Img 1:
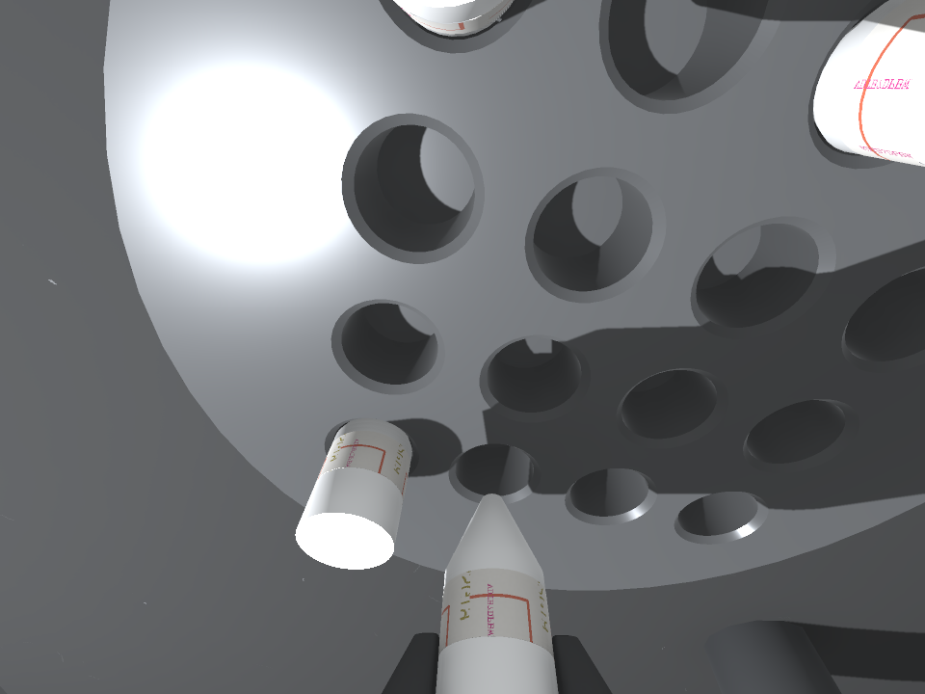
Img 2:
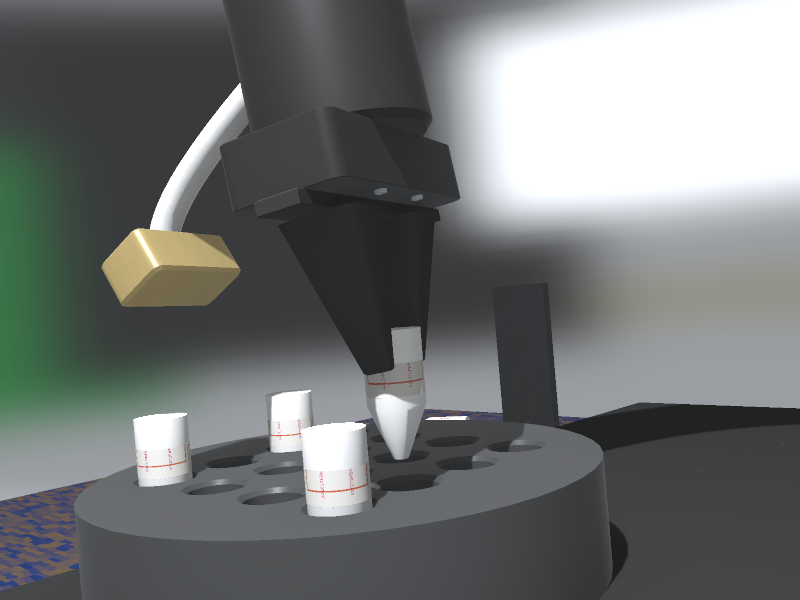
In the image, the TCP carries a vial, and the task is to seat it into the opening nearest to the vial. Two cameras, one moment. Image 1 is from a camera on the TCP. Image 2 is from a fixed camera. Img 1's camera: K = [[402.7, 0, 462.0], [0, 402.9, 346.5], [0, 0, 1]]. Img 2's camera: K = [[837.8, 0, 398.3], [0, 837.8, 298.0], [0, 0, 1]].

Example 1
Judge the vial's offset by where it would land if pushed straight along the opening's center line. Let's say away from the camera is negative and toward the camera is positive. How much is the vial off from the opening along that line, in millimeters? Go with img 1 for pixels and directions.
+2 mm
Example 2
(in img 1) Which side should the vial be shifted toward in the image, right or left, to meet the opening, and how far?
Right, 1 mm
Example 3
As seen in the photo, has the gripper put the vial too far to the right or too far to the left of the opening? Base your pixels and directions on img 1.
It has put it too far to the left.
